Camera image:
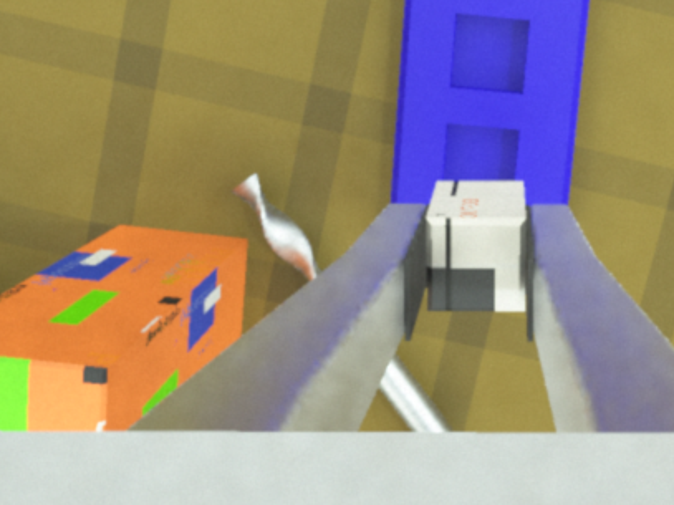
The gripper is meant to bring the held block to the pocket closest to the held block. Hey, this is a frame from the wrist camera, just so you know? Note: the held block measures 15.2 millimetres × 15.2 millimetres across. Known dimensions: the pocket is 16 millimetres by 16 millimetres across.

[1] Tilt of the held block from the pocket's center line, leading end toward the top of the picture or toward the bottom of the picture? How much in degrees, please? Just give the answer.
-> up, 3°
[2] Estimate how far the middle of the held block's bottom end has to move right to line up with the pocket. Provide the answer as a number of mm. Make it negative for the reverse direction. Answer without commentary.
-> -1
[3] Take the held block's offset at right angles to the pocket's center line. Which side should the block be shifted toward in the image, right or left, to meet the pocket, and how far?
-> Left, 1 mm
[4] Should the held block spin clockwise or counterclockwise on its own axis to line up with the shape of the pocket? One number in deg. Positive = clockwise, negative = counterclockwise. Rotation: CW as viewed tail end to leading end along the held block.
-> 5
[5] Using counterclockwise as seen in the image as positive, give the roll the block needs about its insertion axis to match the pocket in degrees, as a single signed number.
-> -5
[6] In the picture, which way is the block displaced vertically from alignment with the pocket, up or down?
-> Down
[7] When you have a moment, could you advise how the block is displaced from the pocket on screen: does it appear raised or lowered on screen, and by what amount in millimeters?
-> Lowered, 4 mm
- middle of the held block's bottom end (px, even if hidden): [480, 220]
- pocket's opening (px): [480, 162]
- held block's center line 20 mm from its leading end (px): [476, 258]
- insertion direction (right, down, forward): [-0.01, -0.16, 0.99]
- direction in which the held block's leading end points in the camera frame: [-0.02, -0.21, 0.98]
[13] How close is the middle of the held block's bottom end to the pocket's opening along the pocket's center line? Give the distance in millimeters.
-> Unclear from nearly end-on: probably 34 to 55 mm. A side view would settle it.
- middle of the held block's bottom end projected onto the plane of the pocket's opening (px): [486, 178]
